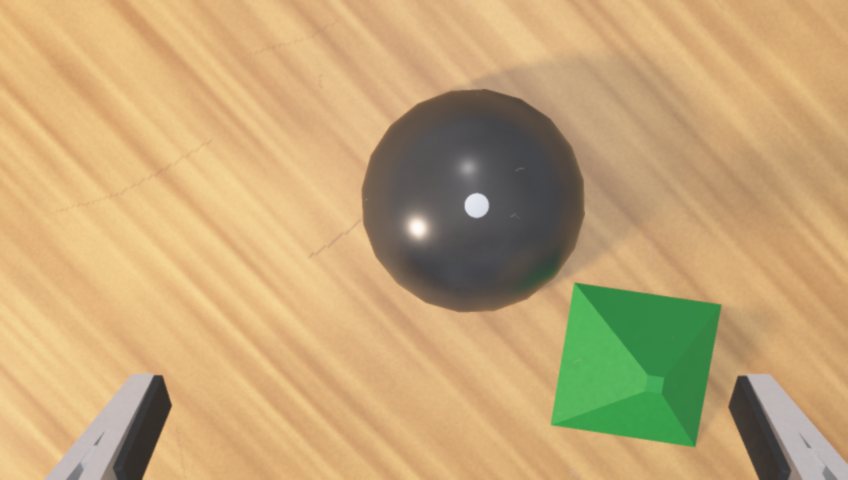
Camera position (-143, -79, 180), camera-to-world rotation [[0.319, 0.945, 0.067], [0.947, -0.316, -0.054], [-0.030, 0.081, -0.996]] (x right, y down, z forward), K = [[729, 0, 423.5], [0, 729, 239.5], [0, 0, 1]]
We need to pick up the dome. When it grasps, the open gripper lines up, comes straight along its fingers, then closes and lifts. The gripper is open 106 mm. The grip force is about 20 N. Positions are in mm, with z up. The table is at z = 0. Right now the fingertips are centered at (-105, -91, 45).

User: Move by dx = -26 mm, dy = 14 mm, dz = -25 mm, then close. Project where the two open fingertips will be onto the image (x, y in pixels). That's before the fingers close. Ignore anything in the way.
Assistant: (227, 227) and (711, 224)

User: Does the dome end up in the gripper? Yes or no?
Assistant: No

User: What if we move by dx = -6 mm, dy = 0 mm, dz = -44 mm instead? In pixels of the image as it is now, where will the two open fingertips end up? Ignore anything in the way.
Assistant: (226, 316) and (654, 315)
